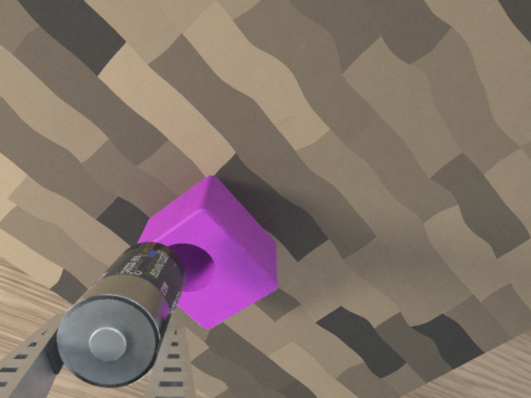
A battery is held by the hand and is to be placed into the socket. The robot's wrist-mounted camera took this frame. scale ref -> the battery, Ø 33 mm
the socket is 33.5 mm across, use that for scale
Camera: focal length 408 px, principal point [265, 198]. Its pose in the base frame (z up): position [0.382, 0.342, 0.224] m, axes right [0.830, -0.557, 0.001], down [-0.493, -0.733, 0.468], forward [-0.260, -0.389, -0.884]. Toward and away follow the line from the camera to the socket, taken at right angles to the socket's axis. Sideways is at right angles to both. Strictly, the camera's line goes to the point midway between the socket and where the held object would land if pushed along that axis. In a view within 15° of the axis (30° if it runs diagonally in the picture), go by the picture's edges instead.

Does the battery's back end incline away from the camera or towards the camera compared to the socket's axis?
towards

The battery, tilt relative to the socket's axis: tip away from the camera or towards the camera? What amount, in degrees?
18 degrees away

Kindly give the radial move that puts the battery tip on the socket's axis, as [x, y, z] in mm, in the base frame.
[-2.1, -20.6, 0.0]

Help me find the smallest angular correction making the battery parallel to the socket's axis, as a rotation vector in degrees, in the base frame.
[13, -13, 0]

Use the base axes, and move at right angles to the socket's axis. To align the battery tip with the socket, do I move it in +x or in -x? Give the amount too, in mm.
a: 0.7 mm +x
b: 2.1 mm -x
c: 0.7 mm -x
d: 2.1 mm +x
b

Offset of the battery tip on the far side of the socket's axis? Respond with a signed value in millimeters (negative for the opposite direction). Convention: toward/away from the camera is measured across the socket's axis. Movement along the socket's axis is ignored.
-13.7

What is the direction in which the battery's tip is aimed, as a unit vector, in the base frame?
[-0.21, -0.22, -0.95]
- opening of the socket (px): [185, 268]
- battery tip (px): [150, 275]
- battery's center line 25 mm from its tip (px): [137, 297]
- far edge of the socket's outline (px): [177, 290]
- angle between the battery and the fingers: 18 degrees
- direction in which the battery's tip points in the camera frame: [-0.05, -0.17, 0.98]
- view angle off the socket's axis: 39 degrees
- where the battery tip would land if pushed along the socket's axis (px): [164, 240]
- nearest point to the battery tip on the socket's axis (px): [175, 304]
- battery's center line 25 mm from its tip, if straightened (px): [135, 313]
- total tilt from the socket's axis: 18 degrees
